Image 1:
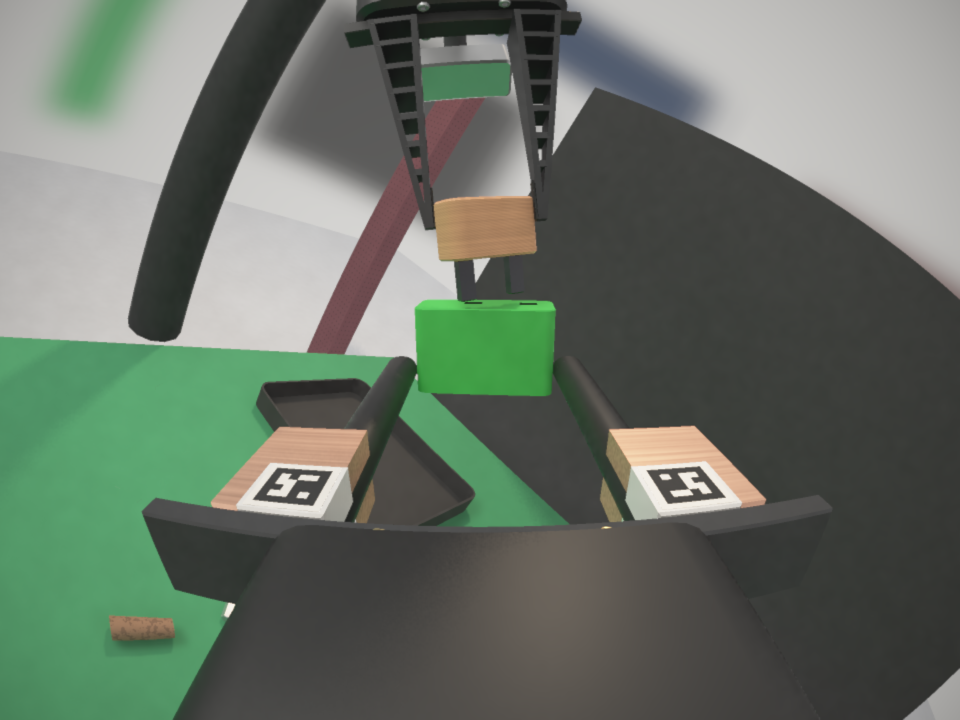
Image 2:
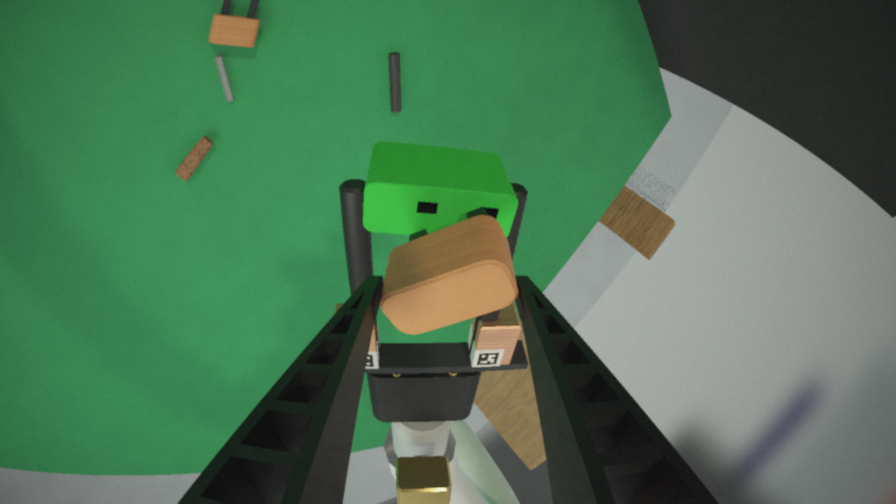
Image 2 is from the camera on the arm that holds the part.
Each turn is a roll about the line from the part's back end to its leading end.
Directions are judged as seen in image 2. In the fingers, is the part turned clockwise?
no
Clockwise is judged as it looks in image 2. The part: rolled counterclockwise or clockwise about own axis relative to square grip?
counterclockwise
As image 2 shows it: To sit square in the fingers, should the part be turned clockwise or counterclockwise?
clockwise
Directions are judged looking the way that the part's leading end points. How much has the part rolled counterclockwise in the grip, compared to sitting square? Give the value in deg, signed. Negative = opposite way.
+25
